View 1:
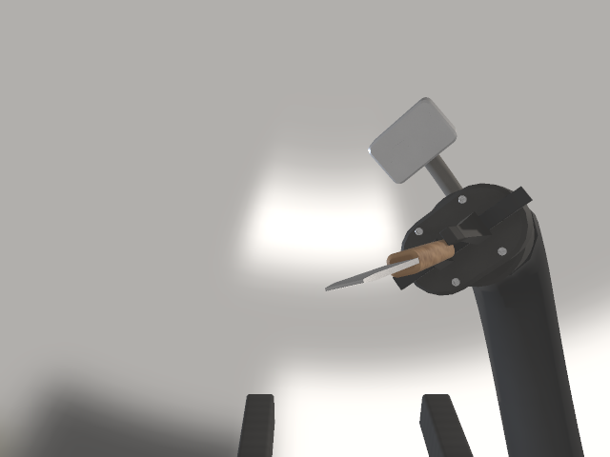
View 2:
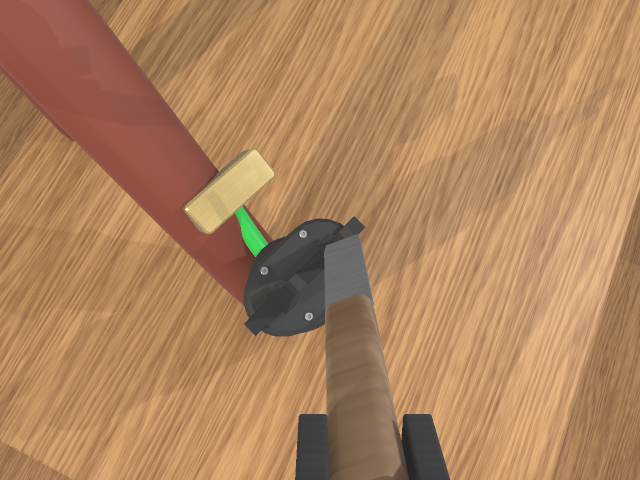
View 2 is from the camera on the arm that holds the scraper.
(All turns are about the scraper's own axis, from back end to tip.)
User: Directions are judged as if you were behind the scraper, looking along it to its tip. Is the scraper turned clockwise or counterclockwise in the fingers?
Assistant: Counterclockwise
